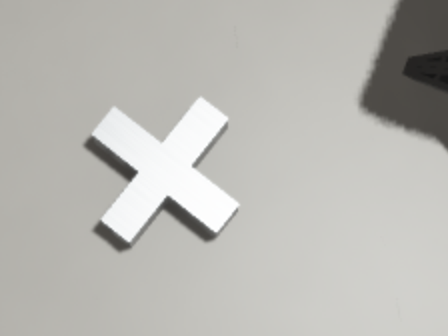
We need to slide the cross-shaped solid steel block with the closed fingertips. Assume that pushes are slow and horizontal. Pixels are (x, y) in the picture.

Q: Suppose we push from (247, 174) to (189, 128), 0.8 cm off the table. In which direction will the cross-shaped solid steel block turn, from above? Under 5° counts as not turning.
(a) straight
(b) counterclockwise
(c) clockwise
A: b
